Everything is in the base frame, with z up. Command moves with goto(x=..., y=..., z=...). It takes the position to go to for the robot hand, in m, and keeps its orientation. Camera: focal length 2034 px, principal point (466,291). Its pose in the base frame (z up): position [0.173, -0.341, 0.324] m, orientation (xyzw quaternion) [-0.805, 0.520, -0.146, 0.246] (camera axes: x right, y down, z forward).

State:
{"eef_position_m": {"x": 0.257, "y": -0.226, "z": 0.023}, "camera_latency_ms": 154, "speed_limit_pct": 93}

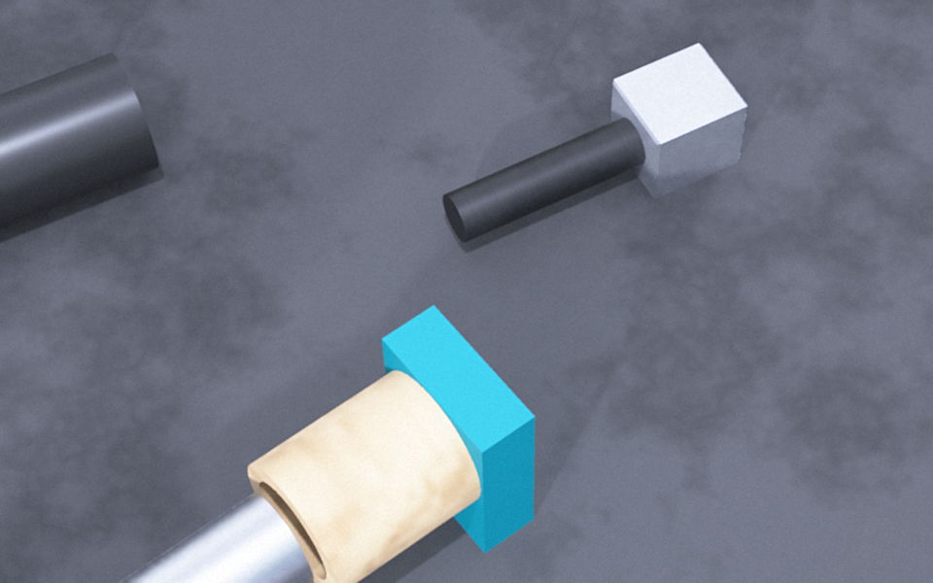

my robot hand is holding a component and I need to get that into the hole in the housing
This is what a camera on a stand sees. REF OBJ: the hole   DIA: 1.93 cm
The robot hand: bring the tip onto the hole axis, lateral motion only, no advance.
goto(x=0.257, y=-0.226, z=0.023)
